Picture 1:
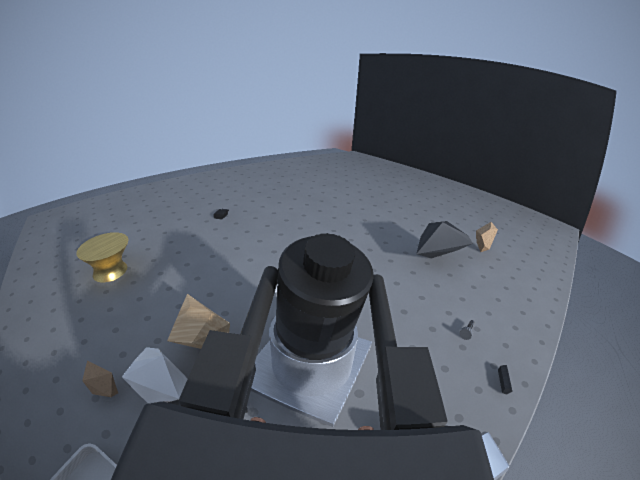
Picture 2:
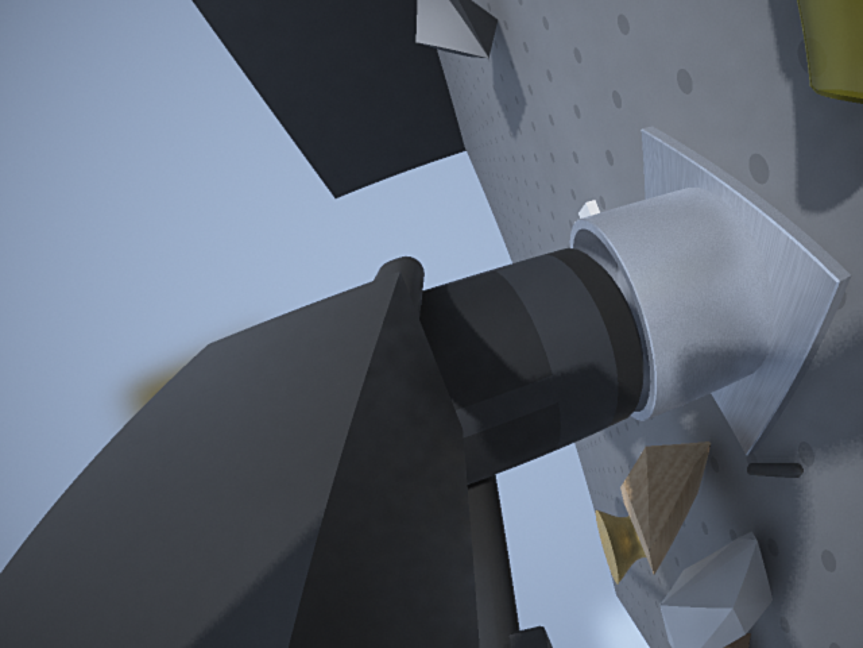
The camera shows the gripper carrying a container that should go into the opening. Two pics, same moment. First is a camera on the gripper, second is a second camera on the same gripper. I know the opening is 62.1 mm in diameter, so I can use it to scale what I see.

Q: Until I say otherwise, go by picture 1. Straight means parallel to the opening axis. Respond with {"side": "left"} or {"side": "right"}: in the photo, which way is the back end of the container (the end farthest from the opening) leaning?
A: {"side": "right"}
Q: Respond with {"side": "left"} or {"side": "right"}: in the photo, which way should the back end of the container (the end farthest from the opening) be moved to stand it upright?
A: {"side": "left"}
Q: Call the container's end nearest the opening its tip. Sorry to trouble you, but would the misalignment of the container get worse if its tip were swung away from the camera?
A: Yes
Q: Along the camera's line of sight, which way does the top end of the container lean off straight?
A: Toward the camera
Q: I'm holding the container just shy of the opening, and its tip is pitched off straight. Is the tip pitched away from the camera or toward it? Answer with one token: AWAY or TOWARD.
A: AWAY
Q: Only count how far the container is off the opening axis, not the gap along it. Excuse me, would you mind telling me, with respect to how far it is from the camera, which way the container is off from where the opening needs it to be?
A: Too near the camera
